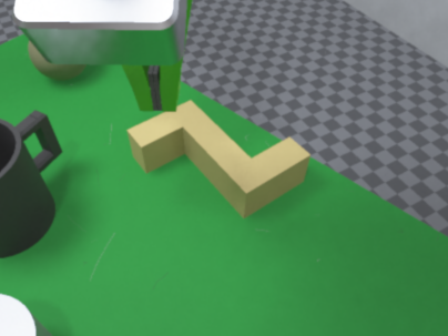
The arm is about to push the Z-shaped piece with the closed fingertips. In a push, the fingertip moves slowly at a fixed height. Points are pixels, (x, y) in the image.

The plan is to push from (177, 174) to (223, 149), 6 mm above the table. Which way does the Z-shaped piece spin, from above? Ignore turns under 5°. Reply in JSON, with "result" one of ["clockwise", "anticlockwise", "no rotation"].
{"result": "clockwise"}
